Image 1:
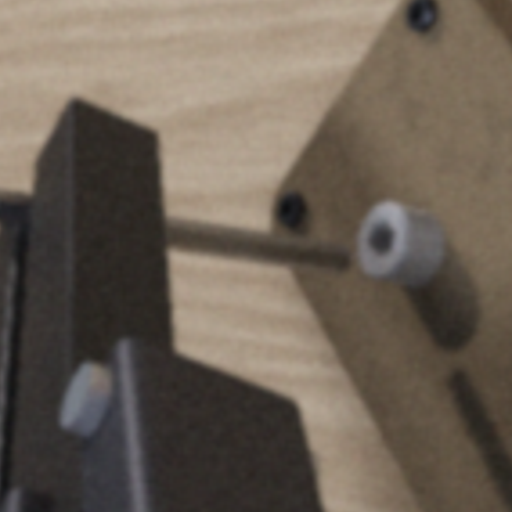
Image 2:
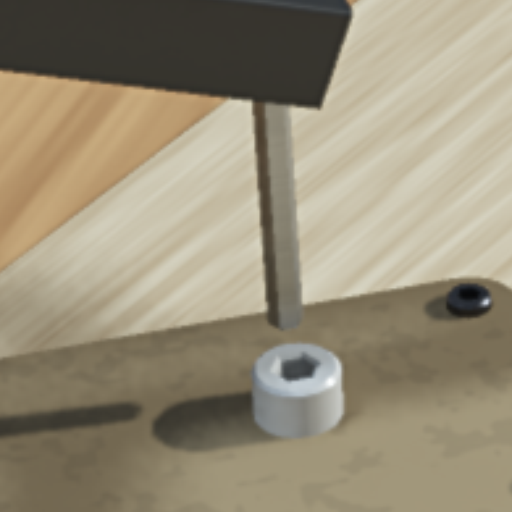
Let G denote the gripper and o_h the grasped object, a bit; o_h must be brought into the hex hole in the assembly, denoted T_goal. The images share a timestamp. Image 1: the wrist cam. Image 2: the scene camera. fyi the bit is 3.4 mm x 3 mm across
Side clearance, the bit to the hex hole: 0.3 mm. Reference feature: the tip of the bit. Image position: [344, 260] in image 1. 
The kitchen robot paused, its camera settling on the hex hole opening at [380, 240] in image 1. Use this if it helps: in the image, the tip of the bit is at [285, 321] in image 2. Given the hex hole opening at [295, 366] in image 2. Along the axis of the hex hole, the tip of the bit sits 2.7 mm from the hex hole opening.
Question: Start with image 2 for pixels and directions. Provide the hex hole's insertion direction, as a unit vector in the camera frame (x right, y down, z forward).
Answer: [0.09, 0.80, 0.60]
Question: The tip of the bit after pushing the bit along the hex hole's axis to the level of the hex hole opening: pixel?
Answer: [286, 345]
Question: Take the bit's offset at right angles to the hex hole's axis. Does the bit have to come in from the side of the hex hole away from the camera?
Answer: Yes
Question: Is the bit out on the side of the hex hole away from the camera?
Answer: Yes
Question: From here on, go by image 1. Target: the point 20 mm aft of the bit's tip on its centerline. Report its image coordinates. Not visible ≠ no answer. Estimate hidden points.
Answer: [185, 235]
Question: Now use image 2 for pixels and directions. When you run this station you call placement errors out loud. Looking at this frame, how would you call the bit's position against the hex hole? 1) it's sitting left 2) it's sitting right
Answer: 1
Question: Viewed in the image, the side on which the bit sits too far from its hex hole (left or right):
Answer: Left
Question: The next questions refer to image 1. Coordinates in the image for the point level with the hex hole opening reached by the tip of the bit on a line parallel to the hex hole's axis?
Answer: [364, 264]
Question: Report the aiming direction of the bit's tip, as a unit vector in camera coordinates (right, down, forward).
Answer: [0.87, 0.15, 0.47]
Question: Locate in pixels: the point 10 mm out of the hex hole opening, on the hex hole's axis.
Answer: [306, 225]
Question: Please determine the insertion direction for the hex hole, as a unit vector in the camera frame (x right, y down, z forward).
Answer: [0.86, 0.17, 0.49]
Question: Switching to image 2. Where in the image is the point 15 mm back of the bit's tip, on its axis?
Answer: [276, 182]
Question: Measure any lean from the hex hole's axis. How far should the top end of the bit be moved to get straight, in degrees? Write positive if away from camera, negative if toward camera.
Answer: -2°
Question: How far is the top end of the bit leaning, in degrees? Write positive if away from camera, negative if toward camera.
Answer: +2°
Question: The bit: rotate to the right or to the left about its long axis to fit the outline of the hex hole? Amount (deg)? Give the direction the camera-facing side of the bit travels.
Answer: Can't tell exactly from this view: probably between 18° left and 11° right. A closer look or another angle would help.
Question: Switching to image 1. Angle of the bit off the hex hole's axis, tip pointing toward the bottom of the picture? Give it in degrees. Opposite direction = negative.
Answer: -2
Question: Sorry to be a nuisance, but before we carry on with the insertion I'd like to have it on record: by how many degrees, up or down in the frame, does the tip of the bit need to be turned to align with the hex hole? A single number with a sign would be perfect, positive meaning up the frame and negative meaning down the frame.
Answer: -2°
